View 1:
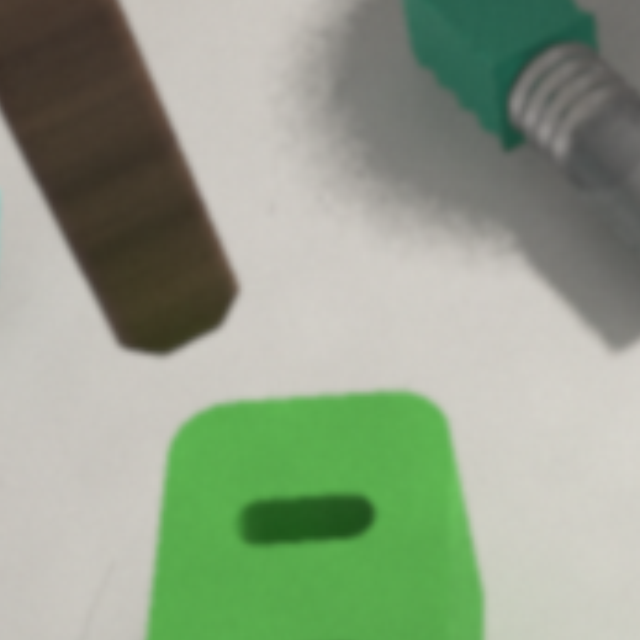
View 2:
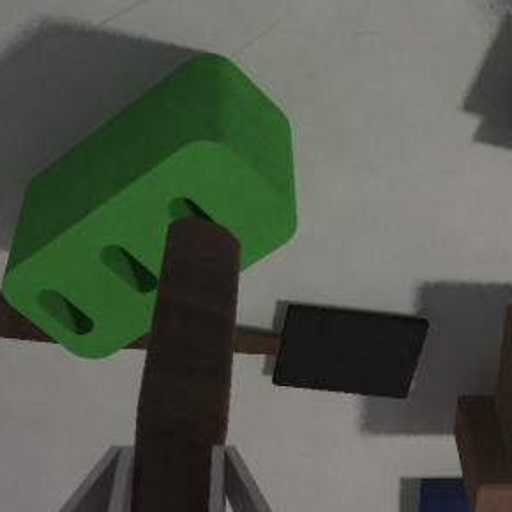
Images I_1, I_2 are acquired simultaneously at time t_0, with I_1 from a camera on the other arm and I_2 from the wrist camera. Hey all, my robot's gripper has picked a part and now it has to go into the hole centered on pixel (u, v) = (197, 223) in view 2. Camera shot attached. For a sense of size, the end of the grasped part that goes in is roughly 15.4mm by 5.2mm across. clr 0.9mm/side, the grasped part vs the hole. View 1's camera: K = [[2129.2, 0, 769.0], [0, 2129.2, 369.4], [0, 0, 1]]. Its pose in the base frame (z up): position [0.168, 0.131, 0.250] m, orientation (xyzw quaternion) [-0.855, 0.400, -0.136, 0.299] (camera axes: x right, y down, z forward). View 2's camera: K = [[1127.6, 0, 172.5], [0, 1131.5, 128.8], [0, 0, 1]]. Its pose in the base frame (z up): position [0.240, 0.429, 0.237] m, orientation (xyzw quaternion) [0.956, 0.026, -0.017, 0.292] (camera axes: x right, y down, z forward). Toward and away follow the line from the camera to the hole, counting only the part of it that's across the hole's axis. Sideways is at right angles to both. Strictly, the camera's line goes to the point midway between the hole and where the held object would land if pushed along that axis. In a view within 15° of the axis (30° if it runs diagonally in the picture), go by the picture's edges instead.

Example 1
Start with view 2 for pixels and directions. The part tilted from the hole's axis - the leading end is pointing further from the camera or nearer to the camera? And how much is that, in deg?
3° further

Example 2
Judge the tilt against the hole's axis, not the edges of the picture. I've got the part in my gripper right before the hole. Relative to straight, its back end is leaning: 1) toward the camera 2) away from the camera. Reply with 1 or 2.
1

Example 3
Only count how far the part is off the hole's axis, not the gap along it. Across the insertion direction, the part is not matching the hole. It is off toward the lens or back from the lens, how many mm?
Toward the lens, 16 mm.

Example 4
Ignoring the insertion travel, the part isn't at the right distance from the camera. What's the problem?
It's too close to the camera.

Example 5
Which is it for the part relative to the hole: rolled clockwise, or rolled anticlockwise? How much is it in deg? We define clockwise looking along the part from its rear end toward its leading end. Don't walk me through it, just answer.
29° anticlockwise

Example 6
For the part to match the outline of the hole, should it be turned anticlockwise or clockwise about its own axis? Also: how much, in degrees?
29° clockwise

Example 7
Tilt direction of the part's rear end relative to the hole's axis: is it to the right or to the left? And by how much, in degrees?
3° left

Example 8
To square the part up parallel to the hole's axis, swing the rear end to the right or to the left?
Right

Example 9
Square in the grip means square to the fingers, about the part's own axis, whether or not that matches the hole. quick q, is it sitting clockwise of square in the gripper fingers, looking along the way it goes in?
yes

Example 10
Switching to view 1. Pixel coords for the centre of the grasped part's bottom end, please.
(188, 334)

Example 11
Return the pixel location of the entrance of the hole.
(304, 519)

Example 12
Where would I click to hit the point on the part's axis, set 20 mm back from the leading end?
(135, 220)

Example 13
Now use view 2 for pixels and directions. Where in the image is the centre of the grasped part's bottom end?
(205, 226)

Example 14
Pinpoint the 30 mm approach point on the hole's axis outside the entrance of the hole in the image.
(192, 315)

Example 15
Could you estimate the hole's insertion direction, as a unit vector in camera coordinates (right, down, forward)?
[0.05, -0.56, 0.83]

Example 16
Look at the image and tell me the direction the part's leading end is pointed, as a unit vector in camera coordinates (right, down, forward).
[0.10, -0.52, 0.85]

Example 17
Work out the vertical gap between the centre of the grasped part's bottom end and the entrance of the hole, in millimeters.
21

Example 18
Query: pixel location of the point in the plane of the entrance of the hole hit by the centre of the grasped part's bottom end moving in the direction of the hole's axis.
(208, 165)

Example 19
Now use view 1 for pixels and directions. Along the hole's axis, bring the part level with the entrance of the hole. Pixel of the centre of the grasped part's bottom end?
(225, 442)

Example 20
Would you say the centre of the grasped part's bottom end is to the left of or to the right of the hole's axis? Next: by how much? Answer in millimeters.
6 mm left

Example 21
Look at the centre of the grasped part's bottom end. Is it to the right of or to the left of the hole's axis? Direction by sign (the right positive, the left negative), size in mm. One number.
-6
